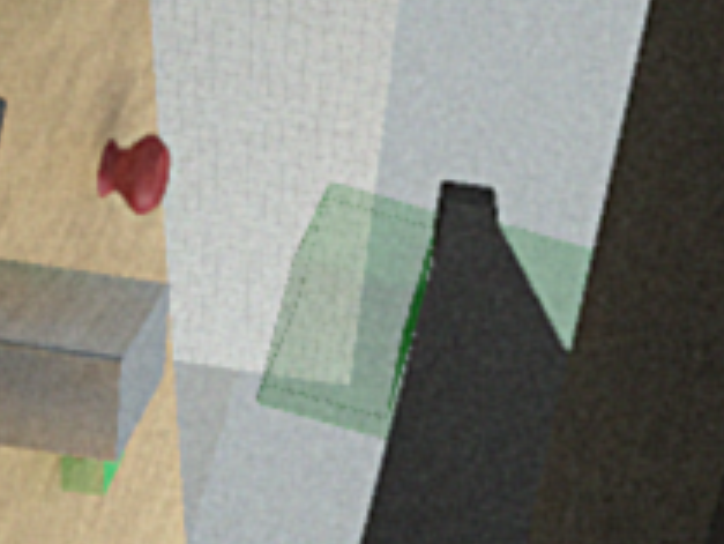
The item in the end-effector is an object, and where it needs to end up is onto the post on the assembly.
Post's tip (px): (145, 367)
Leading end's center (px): (295, 284)
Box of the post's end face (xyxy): [115, 280, 171, 466]
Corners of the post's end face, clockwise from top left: (171, 280), (164, 375), (115, 466), (121, 359)
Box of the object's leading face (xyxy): [254, 178, 330, 408]
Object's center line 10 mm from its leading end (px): (376, 307)
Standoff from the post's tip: 17.3 mm
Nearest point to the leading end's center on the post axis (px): (284, 388)
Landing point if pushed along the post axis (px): (149, 263)

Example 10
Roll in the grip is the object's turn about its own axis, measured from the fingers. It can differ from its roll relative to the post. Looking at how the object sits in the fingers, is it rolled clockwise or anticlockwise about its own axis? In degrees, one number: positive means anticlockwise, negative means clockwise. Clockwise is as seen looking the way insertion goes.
0

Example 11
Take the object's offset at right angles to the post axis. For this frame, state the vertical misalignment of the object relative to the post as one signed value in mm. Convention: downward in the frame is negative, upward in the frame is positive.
+12.3 mm

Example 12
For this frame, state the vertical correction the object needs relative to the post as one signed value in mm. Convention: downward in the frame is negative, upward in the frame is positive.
-12.3 mm

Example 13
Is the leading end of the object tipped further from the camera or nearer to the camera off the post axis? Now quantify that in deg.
2 deg nearer

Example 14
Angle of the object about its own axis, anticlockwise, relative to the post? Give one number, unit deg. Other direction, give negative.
0

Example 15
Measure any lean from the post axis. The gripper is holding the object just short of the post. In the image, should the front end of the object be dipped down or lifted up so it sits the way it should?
down

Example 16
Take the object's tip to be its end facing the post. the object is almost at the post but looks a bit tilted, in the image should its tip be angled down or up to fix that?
its tip should be angled down.

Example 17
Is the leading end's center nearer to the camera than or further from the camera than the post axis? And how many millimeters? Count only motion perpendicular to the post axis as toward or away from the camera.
8.6 mm nearer

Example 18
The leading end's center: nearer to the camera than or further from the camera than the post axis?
Nearer
